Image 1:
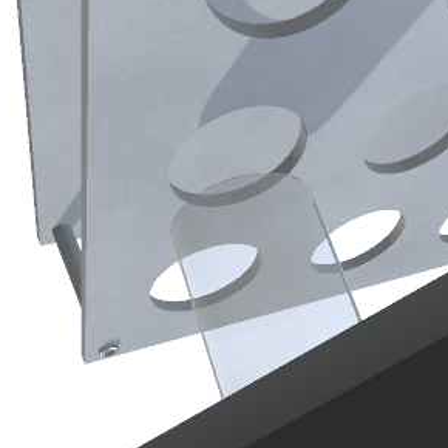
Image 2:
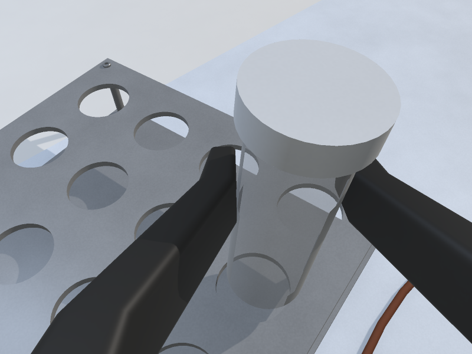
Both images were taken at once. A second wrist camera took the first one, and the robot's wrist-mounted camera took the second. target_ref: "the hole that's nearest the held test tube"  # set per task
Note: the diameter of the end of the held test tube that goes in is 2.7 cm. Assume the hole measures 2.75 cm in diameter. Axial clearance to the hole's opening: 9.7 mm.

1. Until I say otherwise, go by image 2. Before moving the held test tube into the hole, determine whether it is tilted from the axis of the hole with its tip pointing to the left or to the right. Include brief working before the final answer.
Tip at (264, 272)
50 mm back along its center line: (290, 184)
If it were straight, that would be at (269, 182)
The difference has a component of 20.5 px to the right
At about 3.92 px/mm, that's 20.5 / 3.92 = 5.2 mm
Its back end leans asin(5.2 / 50) = 6° that way, so its tip points to the left
Answer: left

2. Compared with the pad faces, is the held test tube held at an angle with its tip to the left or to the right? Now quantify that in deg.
6° left

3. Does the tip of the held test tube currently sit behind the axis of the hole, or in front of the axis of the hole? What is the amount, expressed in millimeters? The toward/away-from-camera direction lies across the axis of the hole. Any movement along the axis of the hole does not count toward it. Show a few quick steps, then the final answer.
Image 2: tip at (264, 272), hole at (252, 285)
Image 1: tip at (242, 213), hole at (240, 159)
Let g be the gap along the axis, d the offset away from image 2's camera, and s the offset to the right in image 2
s ≈ 4.1 mm
In image 2 it looks 4.6 mm out along the axis: 0.42 g + 0.91 d - 0.03 s = 4.6
In image 1 it looks 8.6 mm out along the axis: 0.83 g + 0.56 d + 0.05 s = 8.6
Solving: g = 9.6 mm, d = 0.8 mm
Answer: 0.8 mm behind

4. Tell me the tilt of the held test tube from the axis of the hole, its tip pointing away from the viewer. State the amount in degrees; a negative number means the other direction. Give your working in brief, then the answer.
Tip at (264, 272)
50 mm back along its center line: (290, 184)
If it were straight, that would be at (269, 182)
The difference has a component of 0.3 px toward the viewer
At about 3.04 px/mm, that's 0.3 / 3.04 = 0.1 mm
Its back end leans asin(0.1 / 50) = 0° that way
Answer: 0
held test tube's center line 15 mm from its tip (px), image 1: (266, 284)
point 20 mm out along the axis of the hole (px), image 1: (283, 246)
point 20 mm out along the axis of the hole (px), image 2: (253, 259)
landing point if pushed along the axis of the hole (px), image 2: (264, 284)
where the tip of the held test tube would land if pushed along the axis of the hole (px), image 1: (222, 172)
